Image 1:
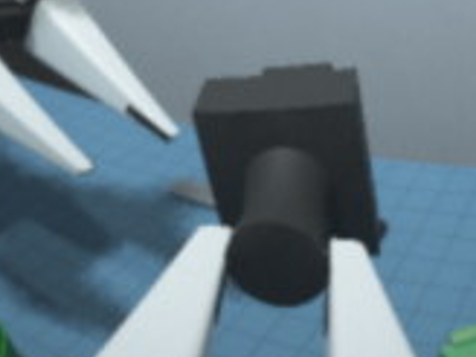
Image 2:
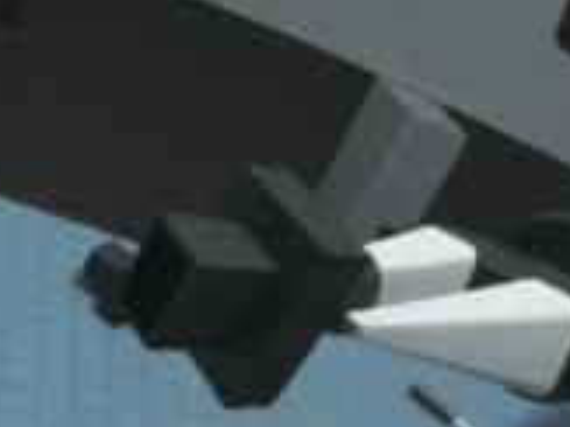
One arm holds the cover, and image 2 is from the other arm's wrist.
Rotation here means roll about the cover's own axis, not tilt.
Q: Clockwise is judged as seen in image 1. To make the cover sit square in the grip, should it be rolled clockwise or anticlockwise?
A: Clockwise
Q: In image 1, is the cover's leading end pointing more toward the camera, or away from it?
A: Away
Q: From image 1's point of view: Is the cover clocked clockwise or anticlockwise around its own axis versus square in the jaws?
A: Anticlockwise
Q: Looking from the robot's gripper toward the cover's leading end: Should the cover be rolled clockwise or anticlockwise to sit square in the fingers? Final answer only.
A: Clockwise
